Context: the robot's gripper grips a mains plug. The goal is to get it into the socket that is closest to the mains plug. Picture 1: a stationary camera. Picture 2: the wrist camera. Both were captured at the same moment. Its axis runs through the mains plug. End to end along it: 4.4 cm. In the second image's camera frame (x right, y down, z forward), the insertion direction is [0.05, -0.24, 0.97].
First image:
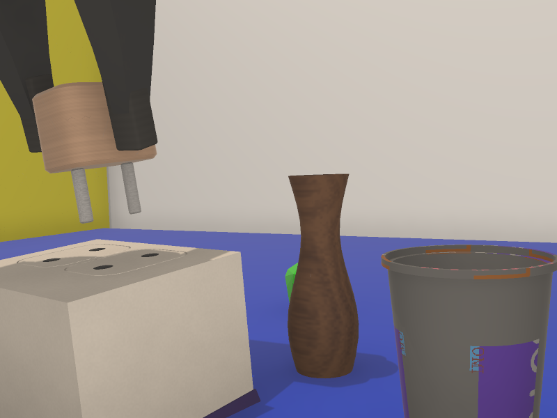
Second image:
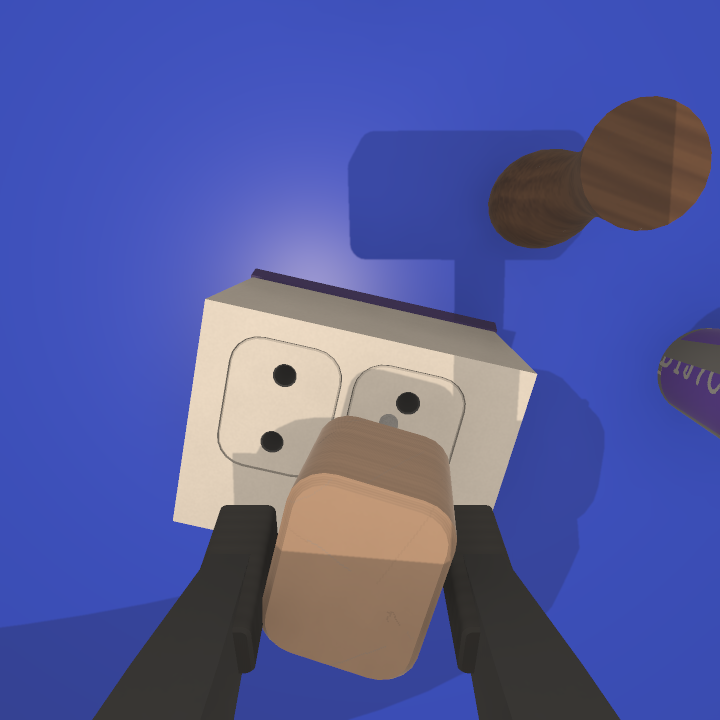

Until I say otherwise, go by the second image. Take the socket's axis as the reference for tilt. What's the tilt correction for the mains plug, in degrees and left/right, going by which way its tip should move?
4.9° left
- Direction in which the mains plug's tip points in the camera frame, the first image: [0.15, 0.99, 0.07]
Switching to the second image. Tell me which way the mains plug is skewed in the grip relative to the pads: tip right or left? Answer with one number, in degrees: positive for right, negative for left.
7.6
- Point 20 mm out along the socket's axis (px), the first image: x=120, y=202
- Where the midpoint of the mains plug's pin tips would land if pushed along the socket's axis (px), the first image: x=117, y=259
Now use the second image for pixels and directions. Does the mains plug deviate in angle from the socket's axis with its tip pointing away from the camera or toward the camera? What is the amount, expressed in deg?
Away, 1.1 deg
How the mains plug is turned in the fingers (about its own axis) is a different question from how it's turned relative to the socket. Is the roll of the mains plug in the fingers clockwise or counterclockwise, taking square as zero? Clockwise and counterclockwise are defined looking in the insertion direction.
Clockwise
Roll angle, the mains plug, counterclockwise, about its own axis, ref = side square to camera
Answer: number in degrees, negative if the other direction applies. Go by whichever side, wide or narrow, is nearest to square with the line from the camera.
-4.3
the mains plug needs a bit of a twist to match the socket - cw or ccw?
ccw
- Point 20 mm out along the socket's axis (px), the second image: x=402, y=473
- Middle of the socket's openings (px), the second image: x=399, y=436
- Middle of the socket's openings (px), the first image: x=127, y=261
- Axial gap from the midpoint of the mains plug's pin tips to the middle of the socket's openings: 14.7 mm
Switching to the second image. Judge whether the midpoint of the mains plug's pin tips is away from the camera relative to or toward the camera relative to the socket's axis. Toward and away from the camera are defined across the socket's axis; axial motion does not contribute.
Toward
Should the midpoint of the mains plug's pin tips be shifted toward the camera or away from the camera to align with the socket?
Away
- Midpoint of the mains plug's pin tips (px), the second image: x=378, y=458
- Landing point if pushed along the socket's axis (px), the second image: x=378, y=432
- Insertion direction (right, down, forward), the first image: [0.08, 0.99, 0.12]
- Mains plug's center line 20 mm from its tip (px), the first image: x=101, y=159
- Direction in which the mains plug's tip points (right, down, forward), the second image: [0.13, -0.23, 0.96]
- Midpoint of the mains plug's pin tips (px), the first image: x=112, y=217
